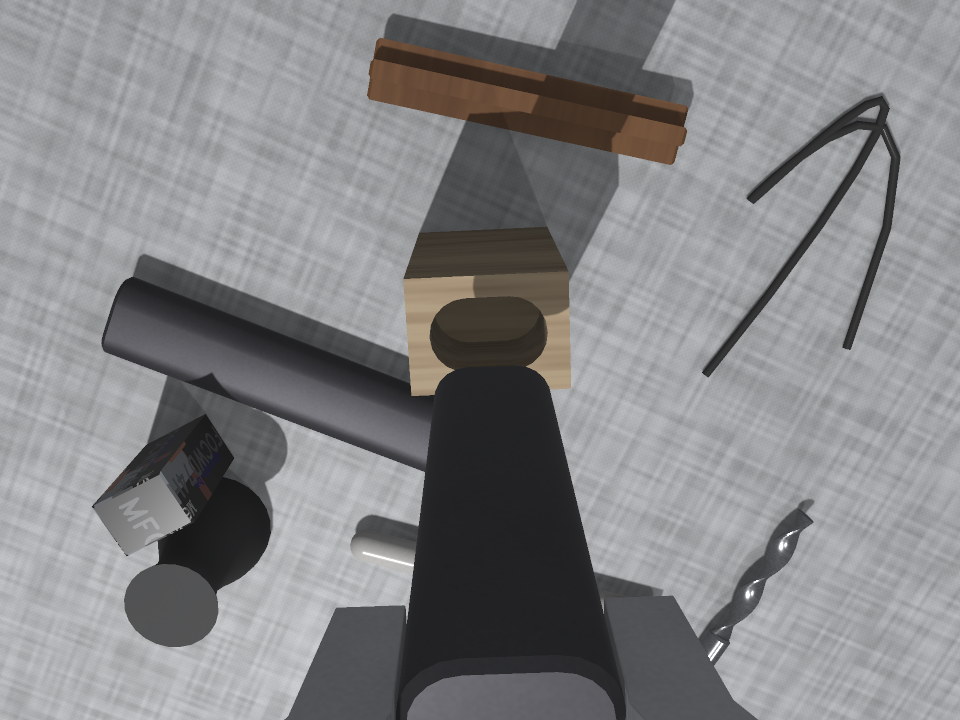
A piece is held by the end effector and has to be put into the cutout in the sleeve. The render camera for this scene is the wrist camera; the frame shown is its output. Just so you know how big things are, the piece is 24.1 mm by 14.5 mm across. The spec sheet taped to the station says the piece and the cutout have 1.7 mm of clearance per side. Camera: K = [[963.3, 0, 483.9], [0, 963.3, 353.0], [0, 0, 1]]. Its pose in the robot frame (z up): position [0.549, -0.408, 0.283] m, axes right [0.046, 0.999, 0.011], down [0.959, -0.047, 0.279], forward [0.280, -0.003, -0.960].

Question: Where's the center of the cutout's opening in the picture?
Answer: [488, 334]
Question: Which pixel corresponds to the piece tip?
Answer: [492, 398]
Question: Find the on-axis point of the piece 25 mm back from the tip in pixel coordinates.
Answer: [495, 442]
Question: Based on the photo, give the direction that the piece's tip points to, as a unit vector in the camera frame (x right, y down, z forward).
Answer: [-0.01, -0.28, 0.96]
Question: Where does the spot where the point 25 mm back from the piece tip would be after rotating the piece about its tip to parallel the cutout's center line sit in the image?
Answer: [495, 442]
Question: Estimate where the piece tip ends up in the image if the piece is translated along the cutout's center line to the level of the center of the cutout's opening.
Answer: [490, 359]
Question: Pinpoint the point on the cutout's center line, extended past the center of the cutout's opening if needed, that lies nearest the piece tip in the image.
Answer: [490, 370]
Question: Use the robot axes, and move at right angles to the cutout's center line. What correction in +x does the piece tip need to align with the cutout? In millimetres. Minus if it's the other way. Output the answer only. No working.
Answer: -6.1
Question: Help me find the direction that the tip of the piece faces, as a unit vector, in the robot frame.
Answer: [0.00, 0.00, -1.00]
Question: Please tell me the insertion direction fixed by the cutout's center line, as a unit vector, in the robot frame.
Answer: [0.00, 0.00, -1.00]
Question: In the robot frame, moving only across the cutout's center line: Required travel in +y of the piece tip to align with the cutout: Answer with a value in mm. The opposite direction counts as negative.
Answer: -0.1
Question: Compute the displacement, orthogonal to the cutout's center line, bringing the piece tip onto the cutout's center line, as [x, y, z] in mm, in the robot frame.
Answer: [-6.1, -0.1, 0.0]
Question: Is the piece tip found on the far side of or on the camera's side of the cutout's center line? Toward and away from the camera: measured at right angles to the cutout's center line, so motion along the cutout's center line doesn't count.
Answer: Far side
